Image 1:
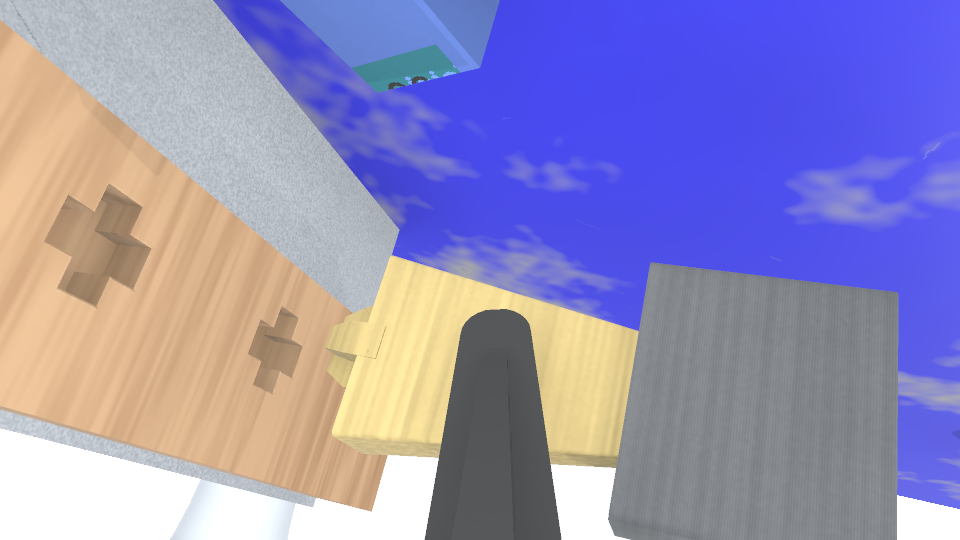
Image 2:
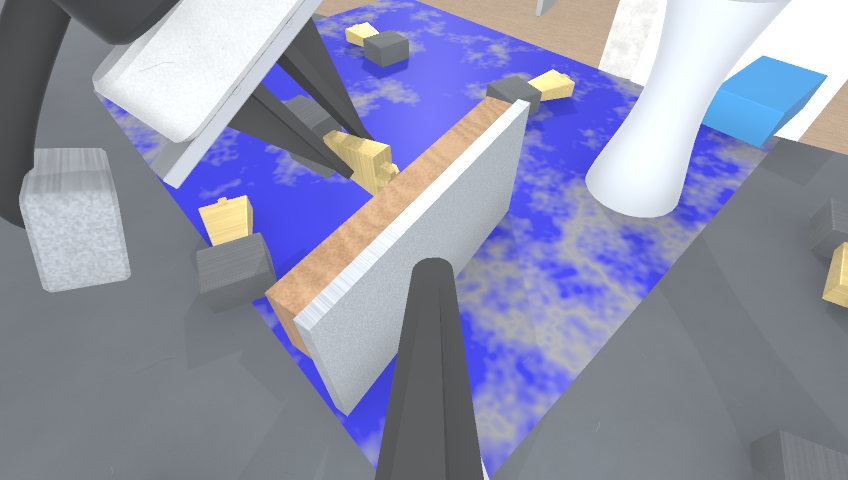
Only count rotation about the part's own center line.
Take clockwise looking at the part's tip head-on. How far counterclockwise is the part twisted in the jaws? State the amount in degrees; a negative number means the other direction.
-24
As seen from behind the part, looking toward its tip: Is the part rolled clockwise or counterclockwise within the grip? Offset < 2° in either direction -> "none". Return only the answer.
counterclockwise
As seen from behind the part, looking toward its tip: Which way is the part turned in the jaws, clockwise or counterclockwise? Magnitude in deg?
counterclockwise, 24°
